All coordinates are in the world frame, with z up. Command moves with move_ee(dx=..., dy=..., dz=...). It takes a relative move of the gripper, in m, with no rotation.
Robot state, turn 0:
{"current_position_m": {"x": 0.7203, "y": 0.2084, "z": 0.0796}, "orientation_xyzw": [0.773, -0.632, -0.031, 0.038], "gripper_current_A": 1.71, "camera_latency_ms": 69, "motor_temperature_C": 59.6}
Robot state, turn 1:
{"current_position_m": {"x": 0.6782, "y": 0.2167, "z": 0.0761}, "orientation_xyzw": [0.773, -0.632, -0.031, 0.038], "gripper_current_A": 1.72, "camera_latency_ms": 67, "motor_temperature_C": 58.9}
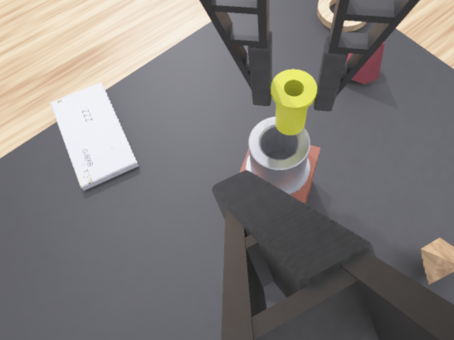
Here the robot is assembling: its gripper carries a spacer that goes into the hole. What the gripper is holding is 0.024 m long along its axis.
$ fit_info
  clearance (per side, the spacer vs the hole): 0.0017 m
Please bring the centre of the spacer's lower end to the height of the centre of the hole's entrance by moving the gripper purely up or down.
move_ee(dx=0.0000, dy=0.0000, dz=-0.0015)
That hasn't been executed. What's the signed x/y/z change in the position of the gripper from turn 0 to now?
{"x": -0.0421, "y": 0.0083, "z": -0.0035}
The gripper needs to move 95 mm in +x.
move_ee(dx=0.0950, dy=0.0000, dz=0.0000)
